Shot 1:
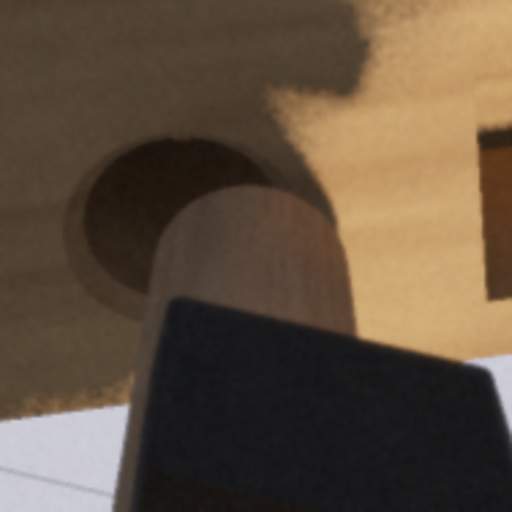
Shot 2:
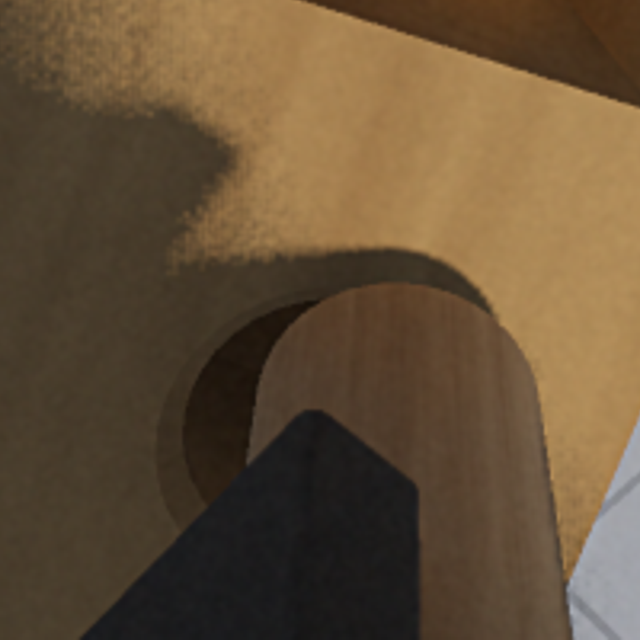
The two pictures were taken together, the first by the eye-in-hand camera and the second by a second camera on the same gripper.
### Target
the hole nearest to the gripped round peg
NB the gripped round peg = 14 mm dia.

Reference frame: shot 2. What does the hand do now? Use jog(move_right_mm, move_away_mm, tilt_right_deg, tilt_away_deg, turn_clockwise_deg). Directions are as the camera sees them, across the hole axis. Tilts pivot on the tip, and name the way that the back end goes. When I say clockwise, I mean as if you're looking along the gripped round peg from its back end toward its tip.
jog(-3.9, 3.0, 9, 1, 0)
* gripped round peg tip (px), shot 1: [250, 275]
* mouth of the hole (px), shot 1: [182, 233]
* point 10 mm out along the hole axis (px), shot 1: [185, 332]
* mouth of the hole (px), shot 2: [325, 444]
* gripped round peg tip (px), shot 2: [397, 413]
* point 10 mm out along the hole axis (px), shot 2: [350, 573]
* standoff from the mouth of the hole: 3.5 mm
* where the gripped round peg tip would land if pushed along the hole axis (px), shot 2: [387, 373]
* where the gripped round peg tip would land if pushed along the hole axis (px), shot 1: [247, 243]
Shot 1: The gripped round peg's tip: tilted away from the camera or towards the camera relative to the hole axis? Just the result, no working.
away
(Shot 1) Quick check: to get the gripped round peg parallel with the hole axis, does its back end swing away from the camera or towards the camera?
away
